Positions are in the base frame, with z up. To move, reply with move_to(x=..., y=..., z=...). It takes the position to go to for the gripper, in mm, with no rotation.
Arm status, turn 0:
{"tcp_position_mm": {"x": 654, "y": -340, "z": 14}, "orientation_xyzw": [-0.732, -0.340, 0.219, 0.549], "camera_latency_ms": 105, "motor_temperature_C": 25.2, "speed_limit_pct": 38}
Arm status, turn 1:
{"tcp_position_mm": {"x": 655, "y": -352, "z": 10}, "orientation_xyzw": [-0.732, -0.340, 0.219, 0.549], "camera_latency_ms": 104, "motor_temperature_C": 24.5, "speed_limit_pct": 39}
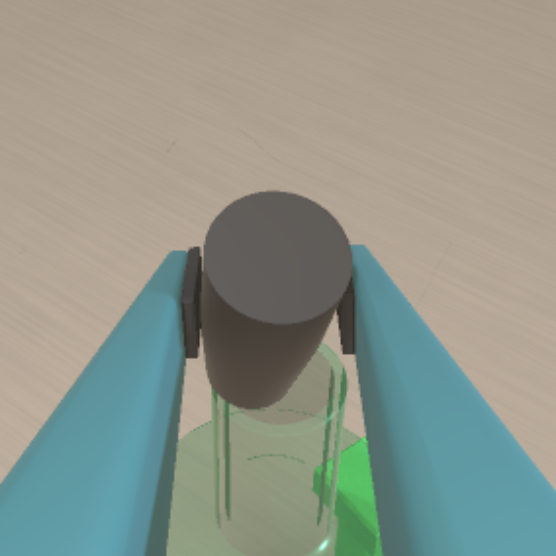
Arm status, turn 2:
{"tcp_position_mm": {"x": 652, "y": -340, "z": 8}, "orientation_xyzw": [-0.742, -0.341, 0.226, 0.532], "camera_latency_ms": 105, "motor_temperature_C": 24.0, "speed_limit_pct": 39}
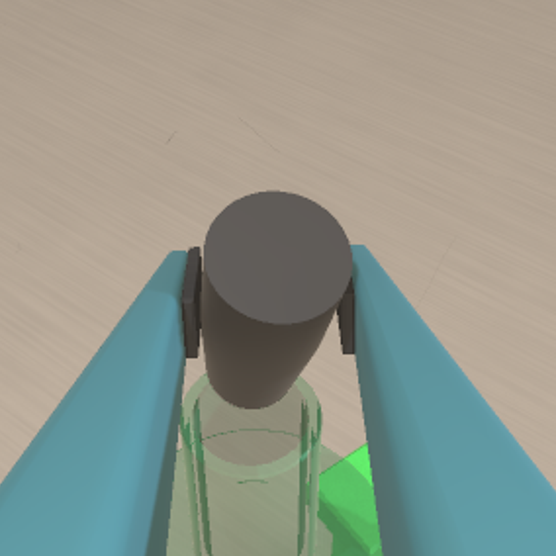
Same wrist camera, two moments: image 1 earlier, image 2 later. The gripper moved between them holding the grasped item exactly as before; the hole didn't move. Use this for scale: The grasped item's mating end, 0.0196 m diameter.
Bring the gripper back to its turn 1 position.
move_to(x=655, y=-352, z=10)
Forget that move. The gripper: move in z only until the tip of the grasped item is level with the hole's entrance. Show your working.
Now at {"x": 652, "y": -340, "z": 8}
Move by {"x": 0, "y": 0, "z": -9}
x: 652 + 0 = 652
y: -340 + 0 = -340
z: 8 - 9 = -1
Answer: move_to(x=652, y=-340, z=-1)
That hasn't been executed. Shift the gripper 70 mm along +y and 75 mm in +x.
move_to(x=727, y=-270, z=8)
